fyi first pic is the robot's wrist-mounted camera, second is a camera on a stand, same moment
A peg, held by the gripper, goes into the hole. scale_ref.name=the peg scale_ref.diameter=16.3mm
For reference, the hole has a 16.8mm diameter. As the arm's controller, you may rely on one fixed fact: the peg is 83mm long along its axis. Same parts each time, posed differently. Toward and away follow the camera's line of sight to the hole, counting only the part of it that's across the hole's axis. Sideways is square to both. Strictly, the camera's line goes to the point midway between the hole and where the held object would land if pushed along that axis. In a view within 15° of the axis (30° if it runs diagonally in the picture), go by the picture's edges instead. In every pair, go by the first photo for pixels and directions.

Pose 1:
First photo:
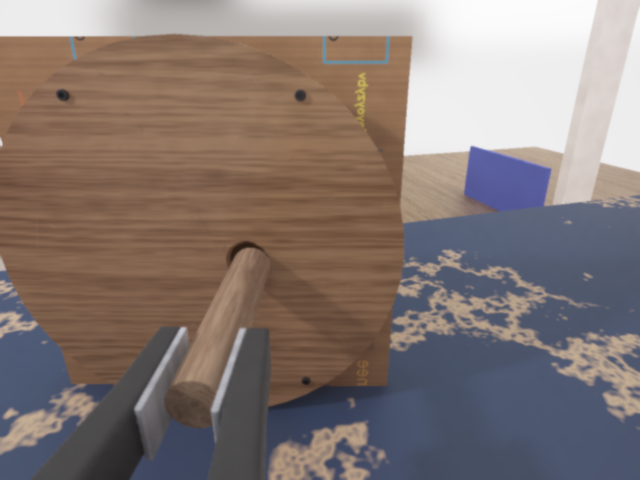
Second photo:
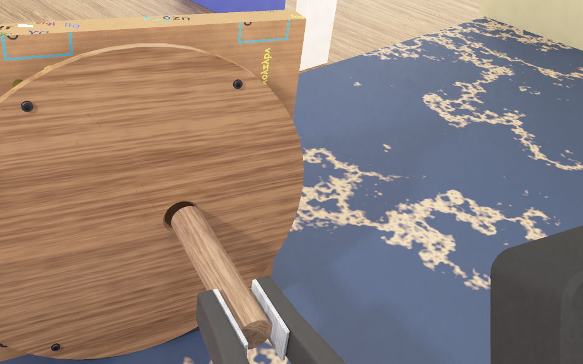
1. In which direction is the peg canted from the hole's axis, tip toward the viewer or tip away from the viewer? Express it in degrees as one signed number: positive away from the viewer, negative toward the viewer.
0

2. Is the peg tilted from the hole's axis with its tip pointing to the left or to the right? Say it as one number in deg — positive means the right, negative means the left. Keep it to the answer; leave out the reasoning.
1

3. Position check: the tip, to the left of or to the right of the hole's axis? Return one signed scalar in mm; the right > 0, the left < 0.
2.4

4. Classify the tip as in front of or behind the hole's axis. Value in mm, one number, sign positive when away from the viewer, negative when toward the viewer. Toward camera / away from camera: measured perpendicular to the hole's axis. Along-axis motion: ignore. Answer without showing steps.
0.1

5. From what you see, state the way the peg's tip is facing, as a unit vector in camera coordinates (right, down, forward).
[0.02, -0.38, 0.92]

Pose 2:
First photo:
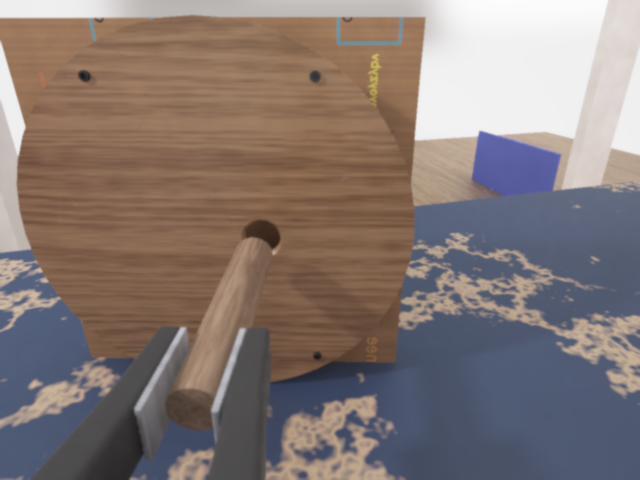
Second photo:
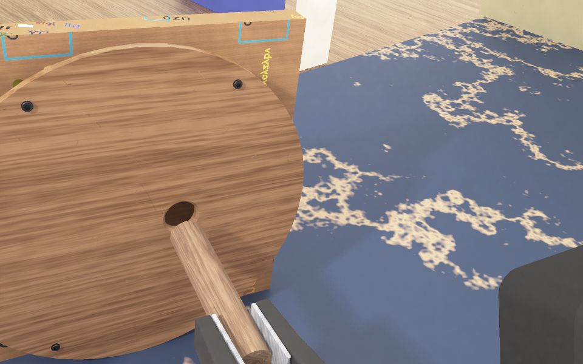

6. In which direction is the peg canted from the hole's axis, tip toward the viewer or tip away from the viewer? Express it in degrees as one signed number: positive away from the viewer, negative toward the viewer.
-3

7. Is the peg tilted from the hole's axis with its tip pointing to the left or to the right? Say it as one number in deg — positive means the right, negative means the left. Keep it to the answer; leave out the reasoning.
0

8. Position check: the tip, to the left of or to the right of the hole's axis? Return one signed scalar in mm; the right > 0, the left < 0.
-0.8

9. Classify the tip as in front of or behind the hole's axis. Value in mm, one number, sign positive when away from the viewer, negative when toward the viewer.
2.5

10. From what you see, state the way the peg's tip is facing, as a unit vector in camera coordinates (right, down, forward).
[0.05, -0.46, 0.89]

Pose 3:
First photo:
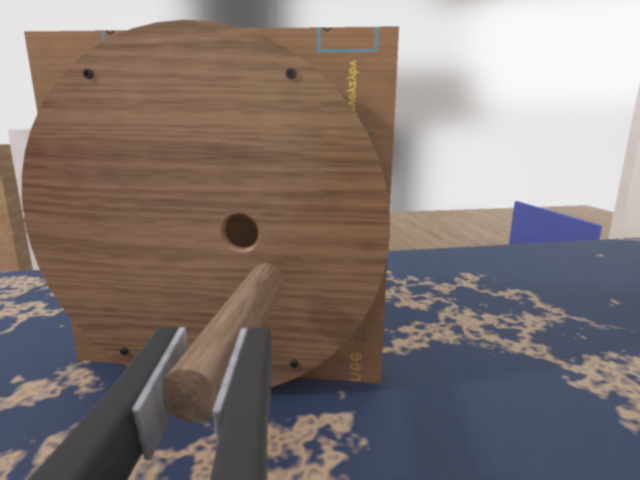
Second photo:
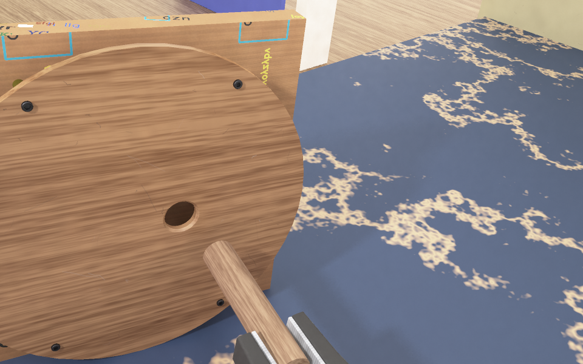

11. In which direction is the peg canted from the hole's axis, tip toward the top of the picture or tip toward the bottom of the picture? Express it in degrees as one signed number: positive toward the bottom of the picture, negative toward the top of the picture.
0

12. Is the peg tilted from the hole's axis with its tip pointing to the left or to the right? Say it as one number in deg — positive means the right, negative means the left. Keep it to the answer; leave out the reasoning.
0

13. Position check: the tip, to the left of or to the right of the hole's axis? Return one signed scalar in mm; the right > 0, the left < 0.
15.4

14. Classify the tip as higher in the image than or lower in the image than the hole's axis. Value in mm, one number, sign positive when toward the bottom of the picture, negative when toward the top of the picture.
18.3

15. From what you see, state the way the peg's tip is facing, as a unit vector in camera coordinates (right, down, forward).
[0.12, -0.26, 0.96]
